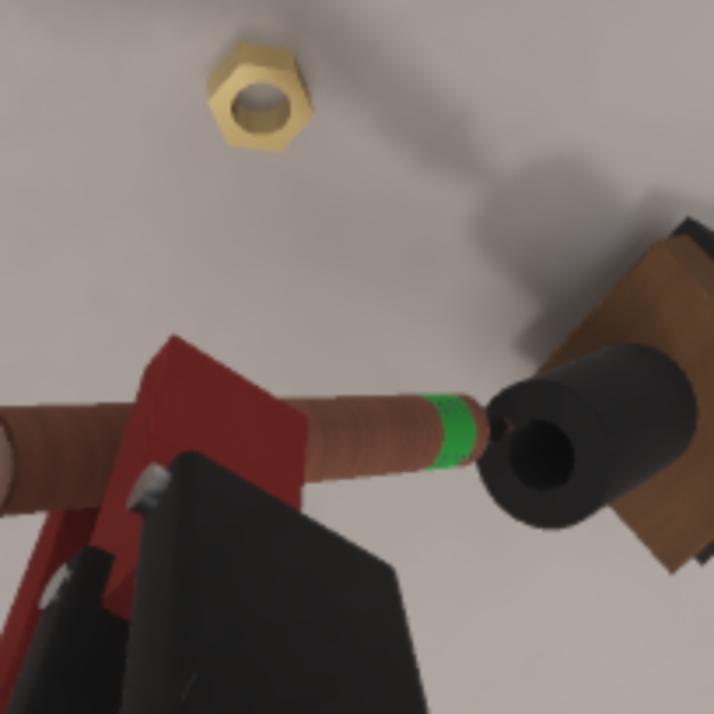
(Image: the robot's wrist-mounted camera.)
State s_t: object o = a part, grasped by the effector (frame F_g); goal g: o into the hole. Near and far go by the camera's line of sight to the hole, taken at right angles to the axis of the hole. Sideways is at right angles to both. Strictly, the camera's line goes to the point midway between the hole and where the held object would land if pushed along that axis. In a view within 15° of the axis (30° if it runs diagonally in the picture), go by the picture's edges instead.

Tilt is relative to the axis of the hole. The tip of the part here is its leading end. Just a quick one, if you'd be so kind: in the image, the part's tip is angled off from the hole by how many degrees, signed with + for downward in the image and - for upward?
+10°
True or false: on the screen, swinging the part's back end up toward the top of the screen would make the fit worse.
True
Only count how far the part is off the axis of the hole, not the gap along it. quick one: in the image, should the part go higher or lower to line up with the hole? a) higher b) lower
b
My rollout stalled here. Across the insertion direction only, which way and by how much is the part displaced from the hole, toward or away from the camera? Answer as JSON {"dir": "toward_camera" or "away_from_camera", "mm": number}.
{"dir": "away_from_camera", "mm": 1.9}
